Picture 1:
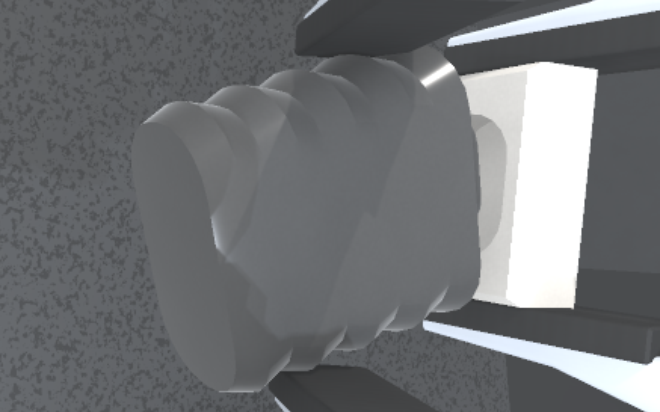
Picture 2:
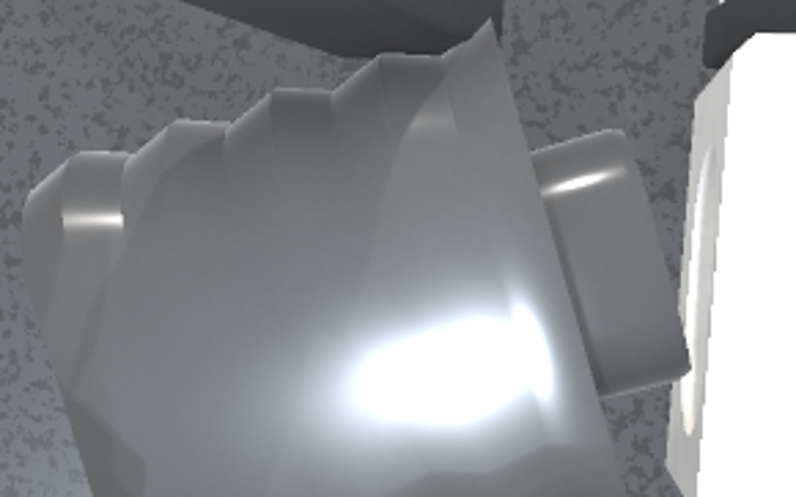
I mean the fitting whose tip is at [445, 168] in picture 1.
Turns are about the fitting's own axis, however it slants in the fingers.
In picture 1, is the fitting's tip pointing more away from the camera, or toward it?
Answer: away
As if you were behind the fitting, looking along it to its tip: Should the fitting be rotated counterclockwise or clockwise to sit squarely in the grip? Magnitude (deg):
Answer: 7.3° counterclockwise
